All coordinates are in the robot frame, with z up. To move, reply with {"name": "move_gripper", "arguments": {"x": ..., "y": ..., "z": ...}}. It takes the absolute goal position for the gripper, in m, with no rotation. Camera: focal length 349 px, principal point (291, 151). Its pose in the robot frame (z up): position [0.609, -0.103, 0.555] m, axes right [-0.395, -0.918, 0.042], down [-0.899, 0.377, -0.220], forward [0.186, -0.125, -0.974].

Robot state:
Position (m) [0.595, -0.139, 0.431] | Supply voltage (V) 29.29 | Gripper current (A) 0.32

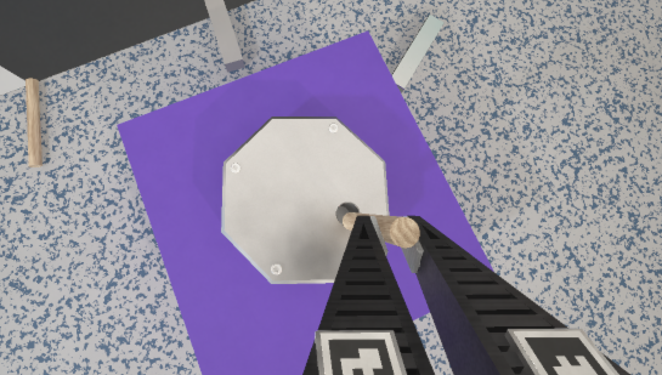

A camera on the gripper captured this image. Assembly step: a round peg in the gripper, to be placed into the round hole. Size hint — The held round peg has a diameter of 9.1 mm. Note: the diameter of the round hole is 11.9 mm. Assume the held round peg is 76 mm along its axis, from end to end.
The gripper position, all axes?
[0.595, -0.139, 0.431]
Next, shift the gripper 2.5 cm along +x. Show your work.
Now at [0.595, -0.139, 0.431]
Move by [0.025, 0.000, 0.000]
x: 0.595 + 0.025 = 0.620
y: -0.139 + 0.000 = -0.139
z: 0.431 + 0.000 = 0.431
Final answer: {"name": "move_gripper", "arguments": {"x": 0.620, "y": -0.139, "z": 0.431}}
